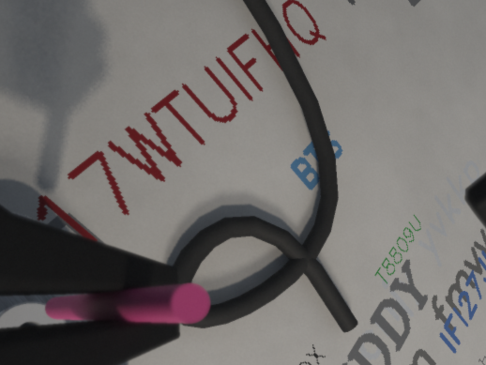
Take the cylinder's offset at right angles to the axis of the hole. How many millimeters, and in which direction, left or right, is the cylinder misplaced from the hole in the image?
2.9 mm, right
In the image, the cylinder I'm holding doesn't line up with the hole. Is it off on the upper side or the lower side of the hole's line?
upper
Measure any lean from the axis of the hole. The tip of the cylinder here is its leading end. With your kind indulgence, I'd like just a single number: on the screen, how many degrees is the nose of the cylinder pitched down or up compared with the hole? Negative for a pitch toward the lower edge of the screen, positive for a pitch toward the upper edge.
+2.6°
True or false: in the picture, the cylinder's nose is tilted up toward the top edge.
True
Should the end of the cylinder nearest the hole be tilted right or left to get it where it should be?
right
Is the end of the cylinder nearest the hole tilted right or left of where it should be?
left
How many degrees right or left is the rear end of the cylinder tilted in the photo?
3.3° right.
